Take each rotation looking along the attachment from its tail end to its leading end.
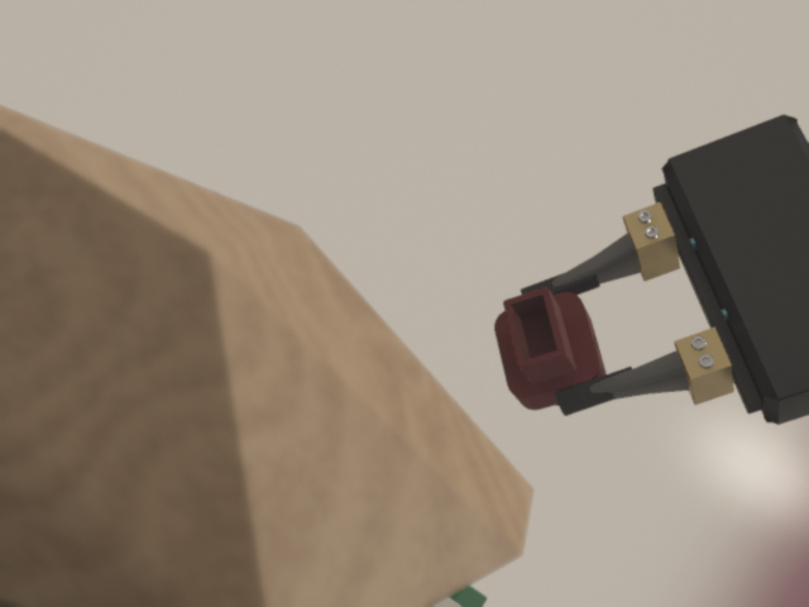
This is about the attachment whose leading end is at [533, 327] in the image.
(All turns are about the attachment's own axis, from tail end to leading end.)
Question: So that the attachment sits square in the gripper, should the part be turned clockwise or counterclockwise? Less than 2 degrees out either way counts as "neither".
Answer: Clockwise
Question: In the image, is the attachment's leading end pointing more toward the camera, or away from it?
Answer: Toward
